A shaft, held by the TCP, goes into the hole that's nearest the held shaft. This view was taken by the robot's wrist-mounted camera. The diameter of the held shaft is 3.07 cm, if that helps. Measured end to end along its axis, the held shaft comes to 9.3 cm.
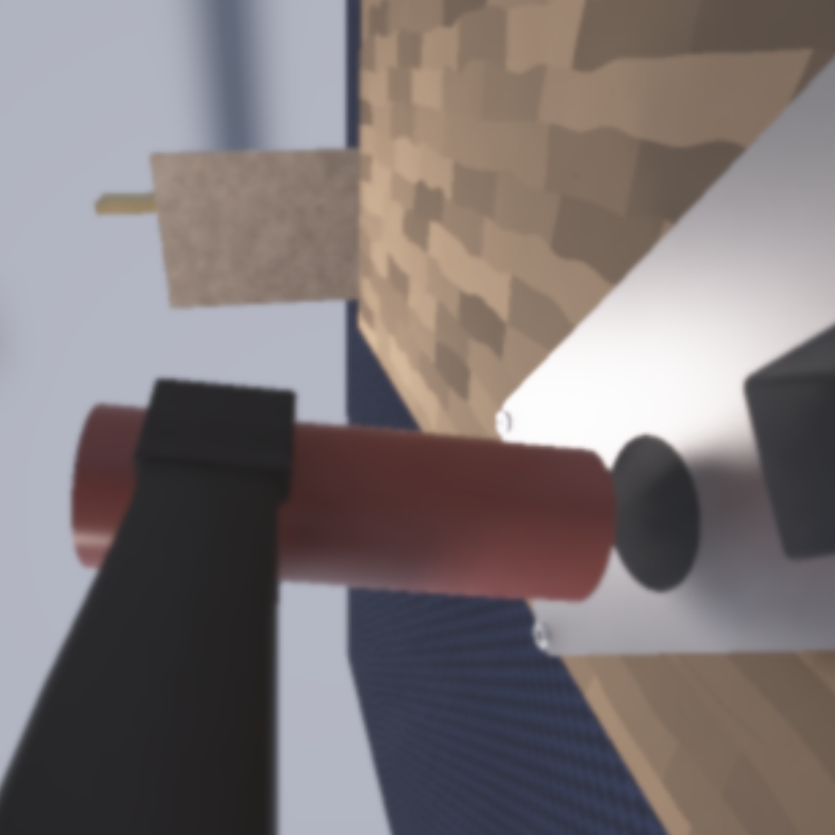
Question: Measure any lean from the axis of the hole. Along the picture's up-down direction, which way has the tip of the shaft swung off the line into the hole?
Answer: Downward
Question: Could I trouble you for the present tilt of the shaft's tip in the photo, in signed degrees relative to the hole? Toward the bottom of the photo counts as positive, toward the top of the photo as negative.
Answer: +10.0°
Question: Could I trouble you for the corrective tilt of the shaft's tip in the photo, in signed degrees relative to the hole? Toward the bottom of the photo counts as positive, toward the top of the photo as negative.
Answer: -10.0°
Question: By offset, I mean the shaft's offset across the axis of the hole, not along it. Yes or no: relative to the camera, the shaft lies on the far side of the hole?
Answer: Yes
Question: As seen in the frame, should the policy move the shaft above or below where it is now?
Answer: Above
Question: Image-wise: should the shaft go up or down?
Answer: Up
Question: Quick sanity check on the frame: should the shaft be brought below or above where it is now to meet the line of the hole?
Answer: Above
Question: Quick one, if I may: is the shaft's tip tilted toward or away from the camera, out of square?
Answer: Toward
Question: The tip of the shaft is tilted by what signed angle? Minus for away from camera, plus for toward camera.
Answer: +2.1°
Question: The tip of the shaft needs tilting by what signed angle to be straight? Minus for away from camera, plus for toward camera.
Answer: -2.1°
